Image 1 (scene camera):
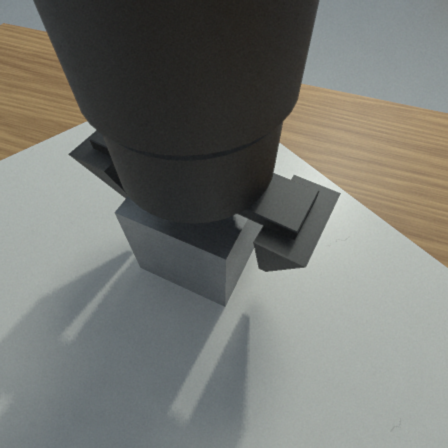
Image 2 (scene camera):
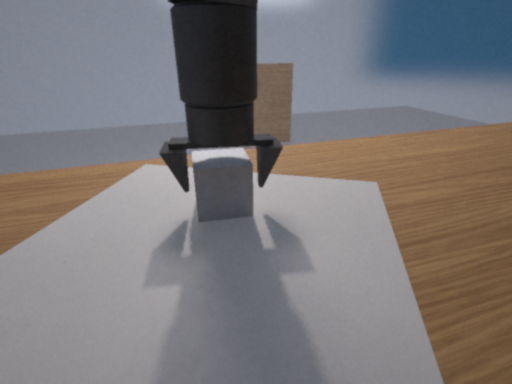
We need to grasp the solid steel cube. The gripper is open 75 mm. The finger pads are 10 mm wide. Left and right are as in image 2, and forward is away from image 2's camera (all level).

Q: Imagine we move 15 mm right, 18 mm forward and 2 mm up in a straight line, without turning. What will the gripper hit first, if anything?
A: The solid steel cube
